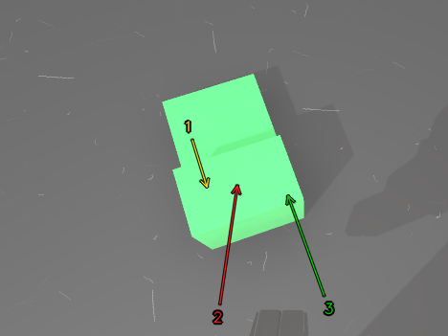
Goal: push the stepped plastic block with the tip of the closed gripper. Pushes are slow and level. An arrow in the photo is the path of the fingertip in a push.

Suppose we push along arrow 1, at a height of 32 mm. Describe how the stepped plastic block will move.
It slides, and turns counterclockwise by about 25° (seen from above).
